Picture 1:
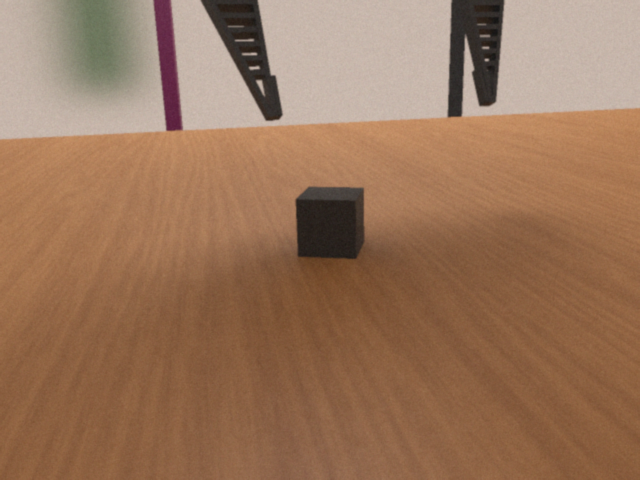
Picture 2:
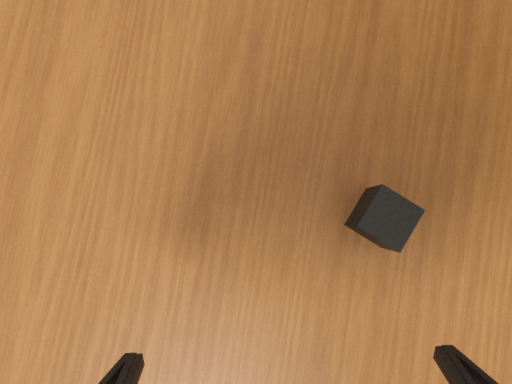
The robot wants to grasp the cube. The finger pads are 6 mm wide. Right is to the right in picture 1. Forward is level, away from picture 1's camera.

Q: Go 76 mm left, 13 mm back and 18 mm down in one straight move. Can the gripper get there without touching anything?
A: Yes.
